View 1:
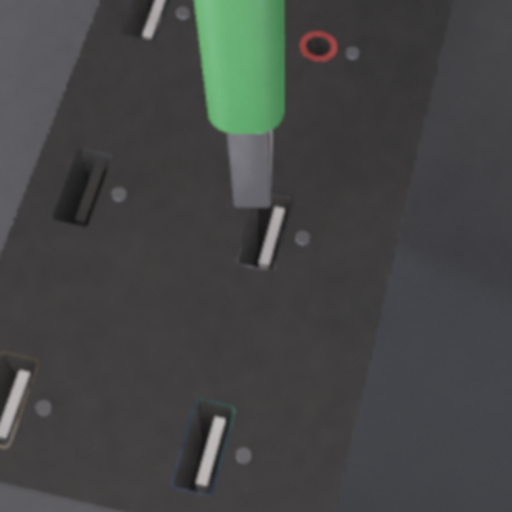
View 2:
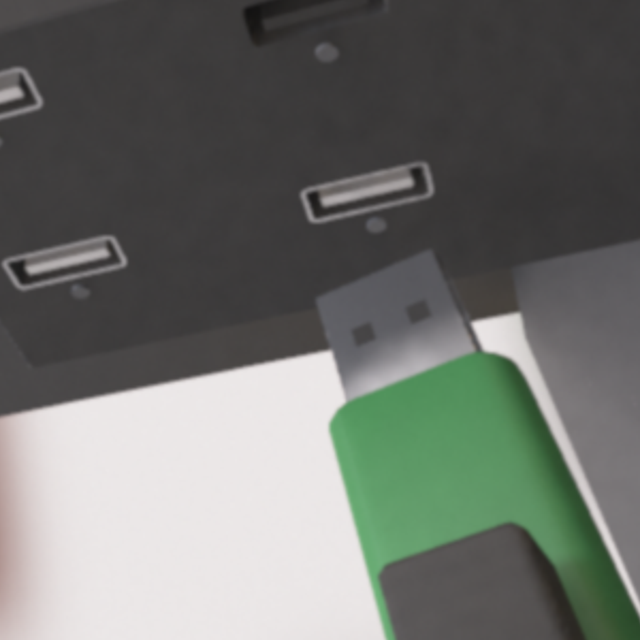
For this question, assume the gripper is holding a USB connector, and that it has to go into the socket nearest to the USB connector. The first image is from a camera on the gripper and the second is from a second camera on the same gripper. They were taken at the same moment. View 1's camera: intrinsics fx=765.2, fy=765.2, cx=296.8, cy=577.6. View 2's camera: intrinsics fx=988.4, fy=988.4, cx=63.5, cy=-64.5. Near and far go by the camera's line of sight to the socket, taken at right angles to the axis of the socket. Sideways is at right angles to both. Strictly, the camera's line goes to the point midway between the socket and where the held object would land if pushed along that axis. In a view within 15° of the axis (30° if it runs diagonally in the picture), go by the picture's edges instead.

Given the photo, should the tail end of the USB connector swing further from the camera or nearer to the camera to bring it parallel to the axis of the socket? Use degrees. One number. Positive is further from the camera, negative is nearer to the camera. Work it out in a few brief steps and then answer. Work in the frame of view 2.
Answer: If it were straight, the USB connector would be seen about 56° from end-on
It's seen about 52° from end-on
Its tail end leans 56 - 52 = 4° nearer to the camera, so its tip points further from the camera
Final answer: 4

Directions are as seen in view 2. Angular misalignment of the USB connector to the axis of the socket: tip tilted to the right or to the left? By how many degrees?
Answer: 3° left

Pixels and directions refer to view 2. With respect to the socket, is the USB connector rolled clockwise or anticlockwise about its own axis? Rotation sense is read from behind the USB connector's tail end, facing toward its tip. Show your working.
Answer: Across its tip, its midline runs from (324, 309) to (441, 260)
Matched to the socket, that would run from (319, 301) to (445, 269)
So it's rolled about 13° anticlockwise
Final answer: anticlockwise

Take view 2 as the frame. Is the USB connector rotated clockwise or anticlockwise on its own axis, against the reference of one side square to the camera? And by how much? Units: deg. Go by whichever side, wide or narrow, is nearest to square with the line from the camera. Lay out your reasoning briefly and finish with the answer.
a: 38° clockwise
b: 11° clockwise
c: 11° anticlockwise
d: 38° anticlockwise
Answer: Across its tip, its midline runs from (324, 309) to (441, 260)
Square to the camera, that would run from (320, 303) to (444, 267)
So it's rolled about 11° anticlockwise
Final answer: c

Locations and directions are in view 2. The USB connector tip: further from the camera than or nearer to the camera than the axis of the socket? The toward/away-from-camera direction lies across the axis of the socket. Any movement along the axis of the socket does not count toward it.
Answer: nearer
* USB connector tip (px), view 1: (253, 170)
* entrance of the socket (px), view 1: (265, 230)
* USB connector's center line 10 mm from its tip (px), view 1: (248, 96)
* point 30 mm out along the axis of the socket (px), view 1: (271, 26)
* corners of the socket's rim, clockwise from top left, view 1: (259, 190), (293, 198), (272, 271), (237, 263)
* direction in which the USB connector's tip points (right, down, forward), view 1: [0.00, 0.32, 0.95]
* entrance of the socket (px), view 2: (367, 192)
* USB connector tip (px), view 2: (381, 285)
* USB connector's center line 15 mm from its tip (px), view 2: (437, 434)
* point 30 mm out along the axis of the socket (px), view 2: (461, 487)
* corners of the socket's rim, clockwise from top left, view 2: (303, 191), (423, 163), (430, 193), (313, 220)
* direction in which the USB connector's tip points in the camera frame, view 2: [-0.02, -0.50, 0.86]
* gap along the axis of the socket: 11.9 mm
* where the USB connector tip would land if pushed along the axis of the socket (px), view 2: (351, 186)
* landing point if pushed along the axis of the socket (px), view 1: (253, 235)

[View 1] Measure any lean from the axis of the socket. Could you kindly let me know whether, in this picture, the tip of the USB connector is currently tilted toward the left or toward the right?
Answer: The tip is tilted toward the right.
